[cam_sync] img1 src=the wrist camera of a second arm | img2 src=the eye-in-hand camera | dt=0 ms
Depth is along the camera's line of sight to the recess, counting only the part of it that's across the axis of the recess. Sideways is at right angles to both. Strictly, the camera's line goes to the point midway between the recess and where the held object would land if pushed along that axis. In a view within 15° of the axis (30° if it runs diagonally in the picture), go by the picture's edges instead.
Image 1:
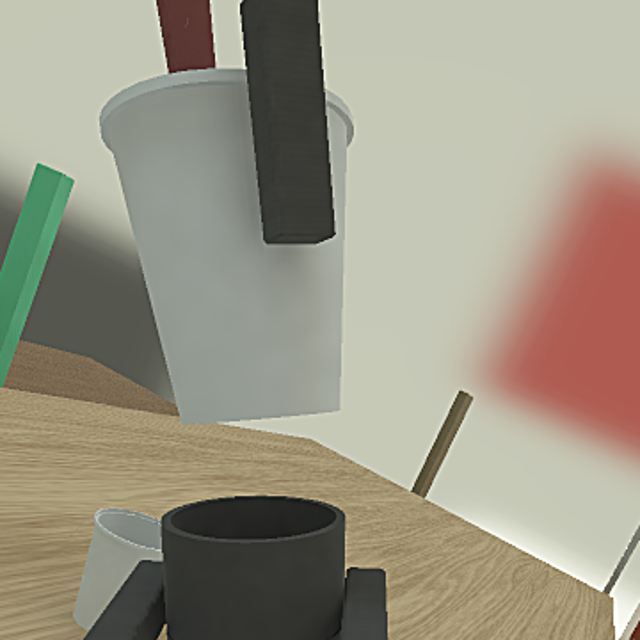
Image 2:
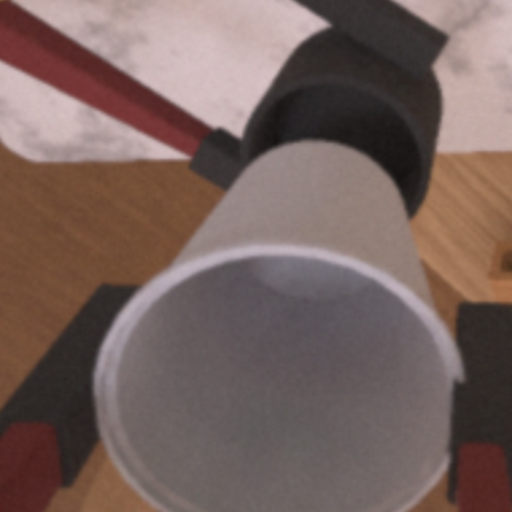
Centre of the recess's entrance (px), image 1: (255, 515)
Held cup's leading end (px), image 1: (262, 417)
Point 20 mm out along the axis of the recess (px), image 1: (253, 432)
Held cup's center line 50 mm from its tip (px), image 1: (237, 188)
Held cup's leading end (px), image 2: (316, 224)
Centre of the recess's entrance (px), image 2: (335, 165)
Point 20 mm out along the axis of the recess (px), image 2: (318, 207)
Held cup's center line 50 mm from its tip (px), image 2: (291, 362)
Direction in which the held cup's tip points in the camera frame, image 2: [-0.08, -0.40, 0.91]
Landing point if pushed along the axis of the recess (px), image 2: (336, 174)
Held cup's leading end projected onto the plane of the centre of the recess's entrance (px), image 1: (263, 514)

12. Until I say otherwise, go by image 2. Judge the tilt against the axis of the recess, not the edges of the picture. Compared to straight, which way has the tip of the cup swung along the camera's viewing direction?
Away from the camera

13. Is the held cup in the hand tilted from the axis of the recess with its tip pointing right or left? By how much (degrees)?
Left, 5°

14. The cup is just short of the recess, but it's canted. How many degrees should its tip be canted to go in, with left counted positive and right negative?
-5°

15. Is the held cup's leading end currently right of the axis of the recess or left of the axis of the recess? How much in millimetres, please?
Right, 0.9 mm

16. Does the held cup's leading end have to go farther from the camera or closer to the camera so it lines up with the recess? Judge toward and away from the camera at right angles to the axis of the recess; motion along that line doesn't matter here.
Closer

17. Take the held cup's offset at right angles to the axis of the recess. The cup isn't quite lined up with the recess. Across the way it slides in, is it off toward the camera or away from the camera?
away
